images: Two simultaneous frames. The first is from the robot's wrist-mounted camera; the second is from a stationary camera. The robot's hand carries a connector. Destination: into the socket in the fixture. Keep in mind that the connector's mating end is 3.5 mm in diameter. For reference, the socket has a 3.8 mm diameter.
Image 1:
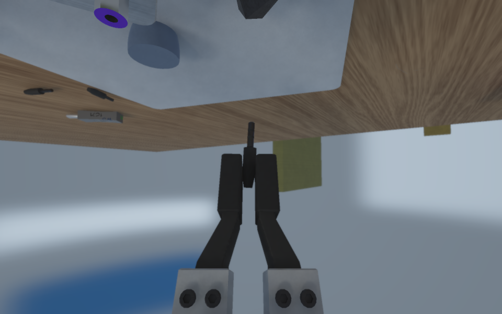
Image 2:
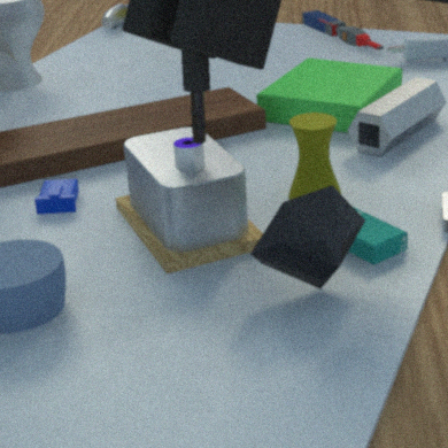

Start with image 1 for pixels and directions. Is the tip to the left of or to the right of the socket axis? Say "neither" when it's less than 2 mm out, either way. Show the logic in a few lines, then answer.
Tip at [251, 122], socket at [111, 18]
Gap along the axis ≈ 25.3 mm
Pushed straight in, it lands at [251, 75]
Its miss has a component of 135.1 px to the right
Scale that way ≈ 2.37 px/mm
Offset = 135.1 / 2.37 = 57.0 mm
=> right
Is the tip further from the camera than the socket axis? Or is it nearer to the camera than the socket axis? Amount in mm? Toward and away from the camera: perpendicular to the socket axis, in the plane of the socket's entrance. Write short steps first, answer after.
Image 1: tip at [251, 122], socket at [111, 18]
Image 2: tip at [199, 142], socket at [188, 142]
Let g be the gap along the axis, d the offset away from image 1's camera, and s the offset to the right in image 1
s ≈ 56.9 mm
In image 1 it looks 25.9 mm out along the axis: 0.85 g + 0.49 d - 0.18 s = 25.9
In image 2 it looks 2.8 mm across the axis (right is positive): -0.87 d + 0.5 s = 2.8
Solving: g = 25.5 mm, d = 29.5 mm
=> 29.5 mm further
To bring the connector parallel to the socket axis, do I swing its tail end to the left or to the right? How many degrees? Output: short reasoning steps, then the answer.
Tip at [251, 122]
30 mm back along its center line: [248, 178]
If it were straight, that would be at [251, 179]
The difference has a component of 3.9 px to the left
At about 1.87 px/mm, that's 3.9 / 1.87 = 2.1 mm
Its tail end leans asin(2.1 / 30) = 4° that way, so its tip points to the right
=> 4 deg right
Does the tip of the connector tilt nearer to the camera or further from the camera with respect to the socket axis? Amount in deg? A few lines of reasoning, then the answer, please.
Tip at [251, 122]
30 mm back along its center line: [248, 178]
If it were straight, that would be at [251, 179]
The difference has a component of 1.1 px nearer to the camera
At about 0.49 px/mm, that's 1.1 / 0.49 = 2.2 mm
Its tail end leans asin(2.2 / 30) = 4° that way, so its tip points further from the camera
=> 4 deg further
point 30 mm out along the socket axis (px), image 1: [107, 106]
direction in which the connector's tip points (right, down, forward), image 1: [0.05, -0.99, 0.15]
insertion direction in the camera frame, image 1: [0.01, -1.00, 0.06]
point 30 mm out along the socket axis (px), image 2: [180, 53]
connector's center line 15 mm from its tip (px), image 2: [196, 85]
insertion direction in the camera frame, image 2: [0.00, 0.91, 0.42]
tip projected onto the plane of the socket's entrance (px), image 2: [206, 231]
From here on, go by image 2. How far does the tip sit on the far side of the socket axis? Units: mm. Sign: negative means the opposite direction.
-64.0
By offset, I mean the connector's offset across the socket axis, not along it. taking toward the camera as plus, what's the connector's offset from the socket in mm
+64.0 mm
